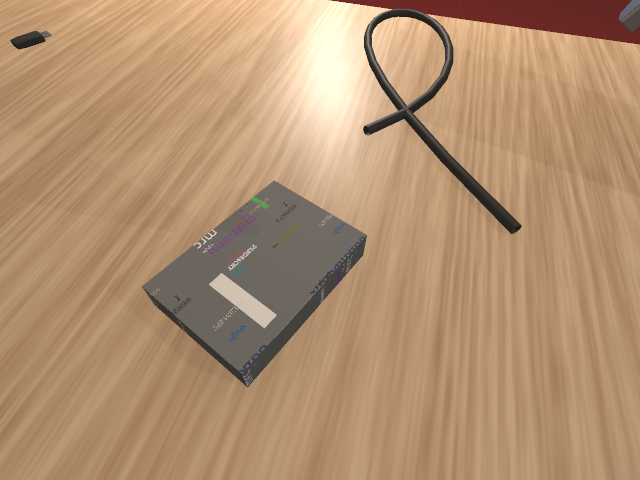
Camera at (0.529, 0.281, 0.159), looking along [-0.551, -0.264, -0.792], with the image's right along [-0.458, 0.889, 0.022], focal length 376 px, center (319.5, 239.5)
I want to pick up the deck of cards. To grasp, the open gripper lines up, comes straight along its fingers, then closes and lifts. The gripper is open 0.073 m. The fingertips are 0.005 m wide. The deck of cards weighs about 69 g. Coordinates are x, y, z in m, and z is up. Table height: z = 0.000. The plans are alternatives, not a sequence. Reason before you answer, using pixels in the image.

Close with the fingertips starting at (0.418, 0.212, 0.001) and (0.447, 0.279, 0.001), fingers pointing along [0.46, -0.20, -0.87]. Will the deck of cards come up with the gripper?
Open fingertips: (295, 227) and (392, 324)
Their height above the table: 0.001 m
Way in: a finger hits the deck of cards at (307, 199).
Answer: No.

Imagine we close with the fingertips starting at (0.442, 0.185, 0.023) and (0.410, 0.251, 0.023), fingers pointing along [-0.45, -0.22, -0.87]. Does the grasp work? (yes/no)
Open fingertips: (219, 211) and (371, 215)
Their height above the table: 0.023 m
Way in: clear.
Between the pads: nothing. They close 0.005 m short of it.
Answer: no
